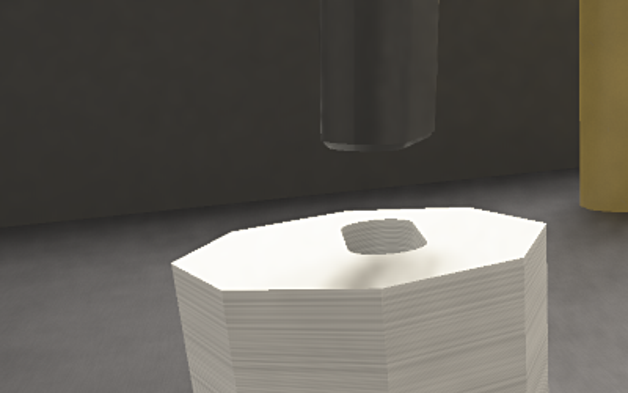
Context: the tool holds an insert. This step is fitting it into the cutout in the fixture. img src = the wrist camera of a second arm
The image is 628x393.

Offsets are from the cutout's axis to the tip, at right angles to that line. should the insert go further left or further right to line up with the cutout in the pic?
further left

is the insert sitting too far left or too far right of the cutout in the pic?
too far right

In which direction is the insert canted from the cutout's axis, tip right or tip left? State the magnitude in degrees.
5° left

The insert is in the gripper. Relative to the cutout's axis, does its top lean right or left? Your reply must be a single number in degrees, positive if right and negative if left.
5

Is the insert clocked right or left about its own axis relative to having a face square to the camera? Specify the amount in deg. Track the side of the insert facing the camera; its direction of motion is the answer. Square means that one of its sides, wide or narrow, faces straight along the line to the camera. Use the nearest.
14° left

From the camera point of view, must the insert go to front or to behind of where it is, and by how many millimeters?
To behind, 19.5 mm

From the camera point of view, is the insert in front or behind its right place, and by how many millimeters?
In front, 19.5 mm

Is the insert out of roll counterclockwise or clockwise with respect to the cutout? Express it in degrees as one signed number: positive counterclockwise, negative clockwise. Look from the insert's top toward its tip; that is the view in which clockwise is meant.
-20

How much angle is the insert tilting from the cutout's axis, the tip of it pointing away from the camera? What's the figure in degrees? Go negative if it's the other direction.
-1
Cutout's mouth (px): (381, 235)
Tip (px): (380, 141)
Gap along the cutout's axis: 0.0213 m
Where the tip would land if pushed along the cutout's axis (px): (389, 254)
